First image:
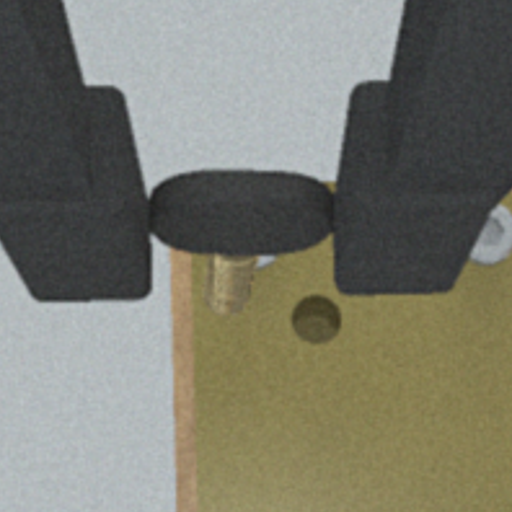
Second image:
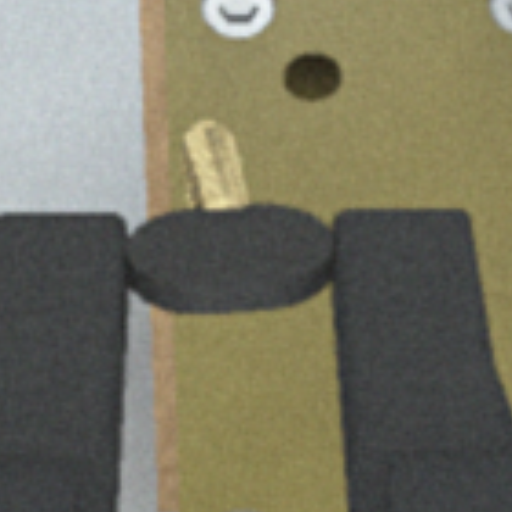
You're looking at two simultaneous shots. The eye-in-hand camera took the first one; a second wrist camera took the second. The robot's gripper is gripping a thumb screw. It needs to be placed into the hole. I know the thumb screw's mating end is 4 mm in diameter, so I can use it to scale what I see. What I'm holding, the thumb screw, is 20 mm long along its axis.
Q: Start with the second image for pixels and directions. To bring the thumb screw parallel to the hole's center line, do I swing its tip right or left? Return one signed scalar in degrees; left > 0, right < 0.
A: -6

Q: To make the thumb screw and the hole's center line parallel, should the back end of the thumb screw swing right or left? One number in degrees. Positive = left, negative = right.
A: +6

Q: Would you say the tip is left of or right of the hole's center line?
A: left

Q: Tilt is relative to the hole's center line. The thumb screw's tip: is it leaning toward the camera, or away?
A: away

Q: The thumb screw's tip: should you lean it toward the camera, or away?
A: toward
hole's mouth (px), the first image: (316, 319)
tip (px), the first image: (225, 295)
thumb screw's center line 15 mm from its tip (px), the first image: (241, 216)
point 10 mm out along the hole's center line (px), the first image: (321, 289)
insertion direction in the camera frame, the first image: [-0.04, 0.10, 0.99]
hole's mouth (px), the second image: (312, 77)
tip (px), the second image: (207, 144)
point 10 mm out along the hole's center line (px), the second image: (318, 157)
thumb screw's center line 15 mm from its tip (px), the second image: (229, 256)
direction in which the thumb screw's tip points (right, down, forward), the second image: [-0.11, -0.40, 0.91]
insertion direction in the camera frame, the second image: [-0.01, -0.52, 0.85]
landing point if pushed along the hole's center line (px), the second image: (207, 77)
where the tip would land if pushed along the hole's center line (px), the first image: (227, 320)
